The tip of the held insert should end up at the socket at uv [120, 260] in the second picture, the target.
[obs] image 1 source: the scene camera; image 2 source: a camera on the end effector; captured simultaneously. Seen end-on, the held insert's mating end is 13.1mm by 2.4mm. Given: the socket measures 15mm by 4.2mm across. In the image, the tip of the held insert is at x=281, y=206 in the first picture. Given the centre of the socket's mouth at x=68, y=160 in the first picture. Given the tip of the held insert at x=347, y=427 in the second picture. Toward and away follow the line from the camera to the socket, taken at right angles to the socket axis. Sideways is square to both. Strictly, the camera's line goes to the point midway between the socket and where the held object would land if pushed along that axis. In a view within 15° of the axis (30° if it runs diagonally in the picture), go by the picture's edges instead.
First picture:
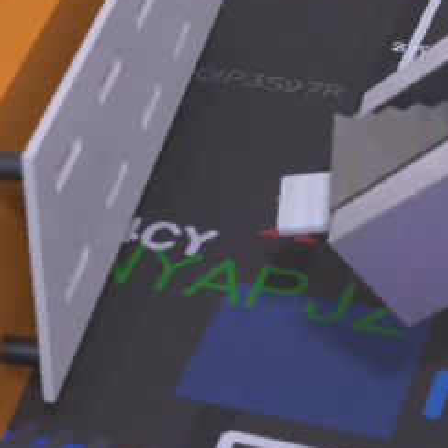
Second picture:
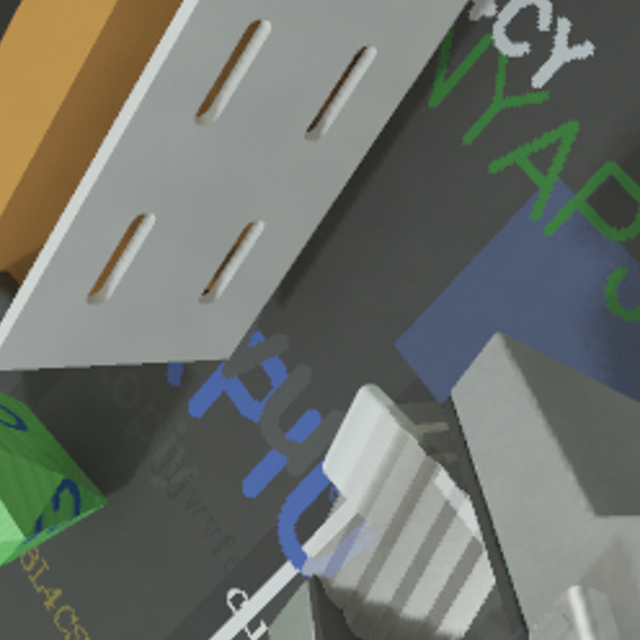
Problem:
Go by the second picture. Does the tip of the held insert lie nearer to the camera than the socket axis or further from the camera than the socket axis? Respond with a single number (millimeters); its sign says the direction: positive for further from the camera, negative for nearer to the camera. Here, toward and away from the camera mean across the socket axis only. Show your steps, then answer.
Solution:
The second picture: tip at x=347, y=427, socket at x=120, y=260
The first picture: tip at x=281, y=206, socket at x=68, y=160
Let g be the gap along the axis, d the offset away from the second picture's camera, and s the offset to the right in the second picture
s ≈ 7.0 mm
In the second picture it looks 32.4 mm out along the axis: 0.84 g + 0.54 d - 0.01 s = 32.4
In the first picture it looks 4.3 mm across the axis (down is positive): 1.0 d - 0.09 s = 4.3
Solving: g = 35.5 mm, d = 4.9 mm
Answer: +4.9

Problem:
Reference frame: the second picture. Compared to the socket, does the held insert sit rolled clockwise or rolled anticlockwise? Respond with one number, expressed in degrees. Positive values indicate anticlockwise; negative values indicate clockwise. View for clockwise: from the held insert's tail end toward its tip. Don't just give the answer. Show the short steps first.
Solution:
Across its tip, its midline runs from x=327, y=467 to x=368, y=384
Matched to the socket, that would run from x=322, y=467 to x=374, y=384
So it's rolled about 8° anticlockwise
Answer: +8

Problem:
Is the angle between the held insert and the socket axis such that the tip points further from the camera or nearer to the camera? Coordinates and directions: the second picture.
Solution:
further

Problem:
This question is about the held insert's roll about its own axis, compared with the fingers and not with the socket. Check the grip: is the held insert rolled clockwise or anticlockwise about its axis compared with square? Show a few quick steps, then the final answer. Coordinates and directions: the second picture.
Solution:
Across its tip, its midline runs from x=327, y=467 to x=368, y=384
Square in the fingers, that would run from x=322, y=467 to x=374, y=384
So it's rolled about 9° anticlockwise
Answer: anticlockwise
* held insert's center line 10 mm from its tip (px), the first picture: x=340, y=200
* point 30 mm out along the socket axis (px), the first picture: x=243, y=176
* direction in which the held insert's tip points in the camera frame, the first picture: [-0.96, 0.14, 0.25]
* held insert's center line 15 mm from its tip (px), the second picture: x=425, y=512
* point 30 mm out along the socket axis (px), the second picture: x=263, y=422
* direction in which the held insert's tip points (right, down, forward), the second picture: [-0.48, -0.57, 0.66]
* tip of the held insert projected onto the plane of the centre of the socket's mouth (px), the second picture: x=174, y=238
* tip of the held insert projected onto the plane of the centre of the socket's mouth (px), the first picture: x=77, y=187

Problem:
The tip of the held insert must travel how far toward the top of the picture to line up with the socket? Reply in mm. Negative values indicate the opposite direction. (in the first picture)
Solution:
+4.3

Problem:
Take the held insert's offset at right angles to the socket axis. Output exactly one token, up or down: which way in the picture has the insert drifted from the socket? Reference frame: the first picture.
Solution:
down
